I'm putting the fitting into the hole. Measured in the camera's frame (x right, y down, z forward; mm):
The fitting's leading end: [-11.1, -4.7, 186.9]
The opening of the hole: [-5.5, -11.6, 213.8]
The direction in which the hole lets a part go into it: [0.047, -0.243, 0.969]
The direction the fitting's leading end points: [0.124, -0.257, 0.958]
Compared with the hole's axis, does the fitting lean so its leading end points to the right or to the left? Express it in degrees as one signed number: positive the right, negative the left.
4.4
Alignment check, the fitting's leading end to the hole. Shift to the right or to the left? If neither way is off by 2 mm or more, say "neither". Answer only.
Right
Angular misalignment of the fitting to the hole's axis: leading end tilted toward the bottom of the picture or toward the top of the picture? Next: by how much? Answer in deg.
0.9 deg up
